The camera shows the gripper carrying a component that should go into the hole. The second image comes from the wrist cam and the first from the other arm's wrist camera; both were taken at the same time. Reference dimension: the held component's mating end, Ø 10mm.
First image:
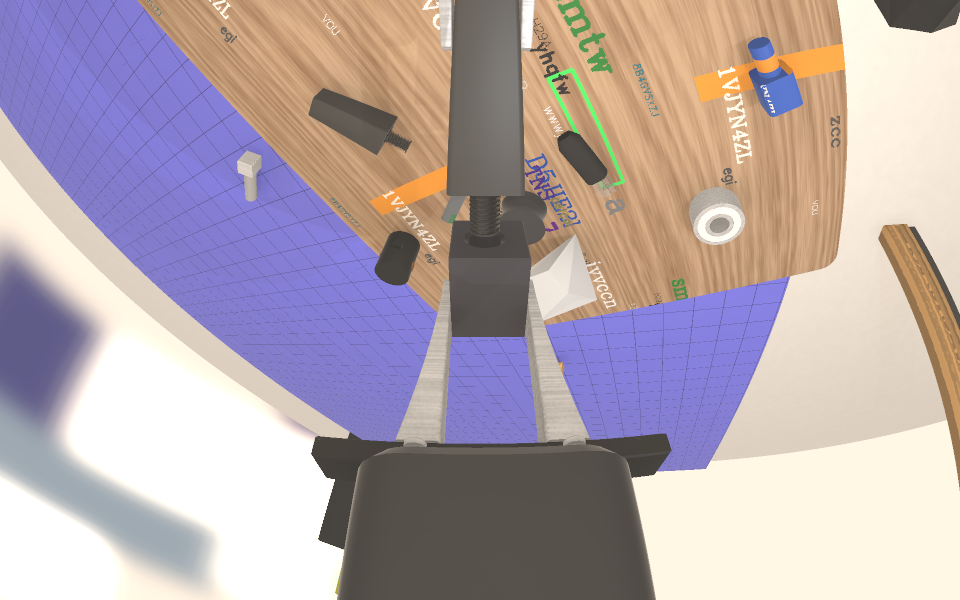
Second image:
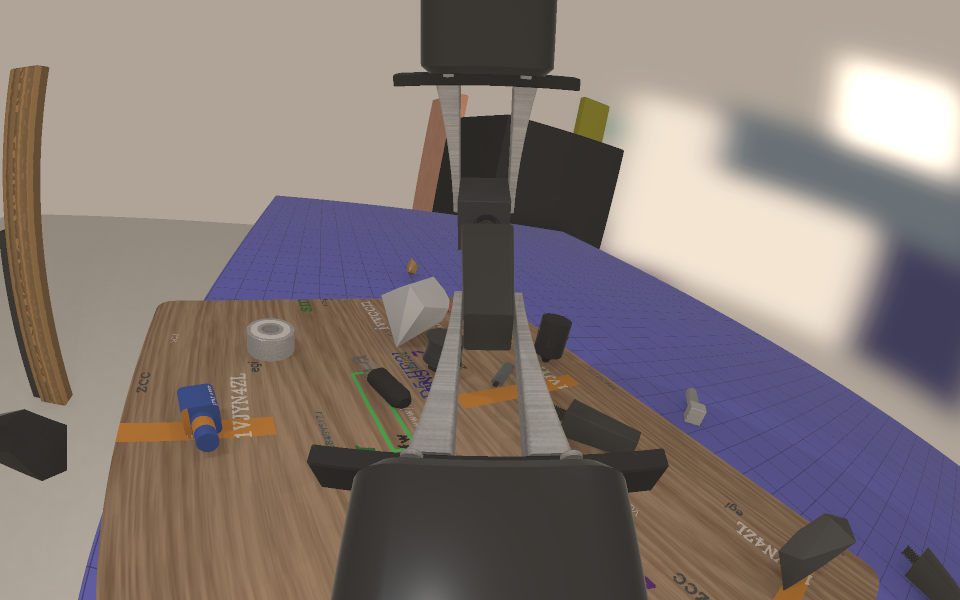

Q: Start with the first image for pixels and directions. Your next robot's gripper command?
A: It's lined up and straight, so slide it straight in.
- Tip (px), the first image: (484, 230)
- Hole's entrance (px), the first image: (484, 237)
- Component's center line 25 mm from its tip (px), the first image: (485, 155)
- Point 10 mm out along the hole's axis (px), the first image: (484, 209)
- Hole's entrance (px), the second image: (486, 226)
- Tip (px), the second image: (486, 228)
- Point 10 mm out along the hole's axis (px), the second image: (486, 236)
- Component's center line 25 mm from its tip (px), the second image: (487, 256)
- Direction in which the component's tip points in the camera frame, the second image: [0.01, -0.59, 0.81]
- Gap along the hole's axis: 3 mm
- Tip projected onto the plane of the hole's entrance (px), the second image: (486, 226)
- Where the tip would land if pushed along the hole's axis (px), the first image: (484, 237)
